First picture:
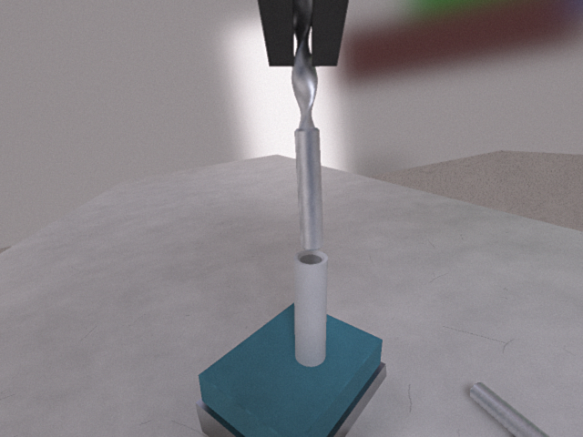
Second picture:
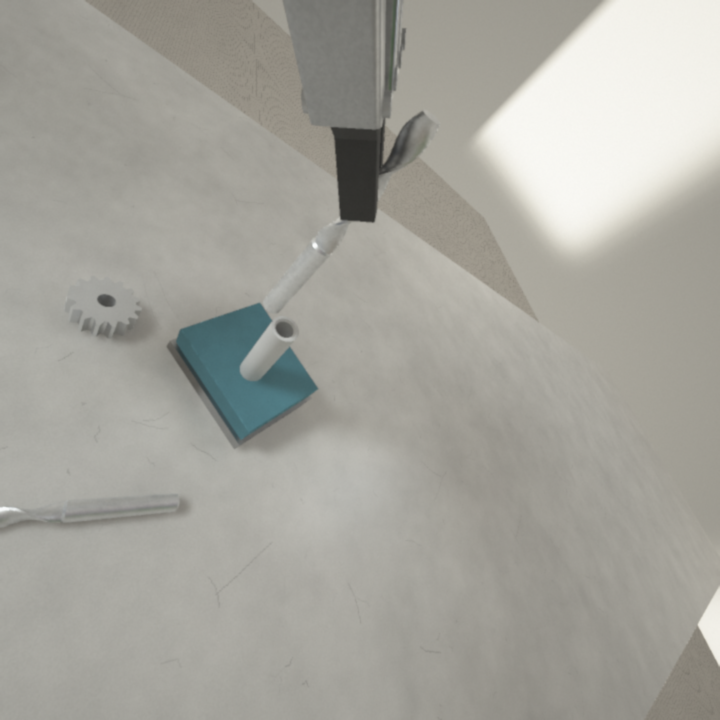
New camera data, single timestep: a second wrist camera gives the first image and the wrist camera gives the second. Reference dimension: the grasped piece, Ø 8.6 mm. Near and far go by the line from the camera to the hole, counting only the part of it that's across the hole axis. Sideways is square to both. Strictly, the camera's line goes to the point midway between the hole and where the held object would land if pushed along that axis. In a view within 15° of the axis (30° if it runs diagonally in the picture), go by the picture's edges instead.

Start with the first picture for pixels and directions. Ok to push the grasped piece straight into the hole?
Not yet. Tilt the grasped piece's back end 2.8° right and 4.4° closer to the camera, pivoting on its leading end. Shift the grasped piece 0.6 mm left and 11.4 mm farther from the camera. Then push it straight in.
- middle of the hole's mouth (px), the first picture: (310, 257)
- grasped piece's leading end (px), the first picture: (312, 247)
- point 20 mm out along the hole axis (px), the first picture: (311, 212)
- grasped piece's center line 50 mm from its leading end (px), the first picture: (305, 105)
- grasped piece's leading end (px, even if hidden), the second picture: (271, 306)
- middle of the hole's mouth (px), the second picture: (285, 328)
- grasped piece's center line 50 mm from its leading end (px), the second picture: (334, 231)
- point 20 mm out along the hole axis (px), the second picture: (303, 306)
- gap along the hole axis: 10.6 mm
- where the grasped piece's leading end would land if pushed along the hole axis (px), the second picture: (263, 318)
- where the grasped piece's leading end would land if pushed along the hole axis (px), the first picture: (312, 271)
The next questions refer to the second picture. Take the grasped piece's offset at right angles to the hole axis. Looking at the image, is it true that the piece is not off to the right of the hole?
Yes
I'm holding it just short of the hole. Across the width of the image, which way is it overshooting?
To the left.
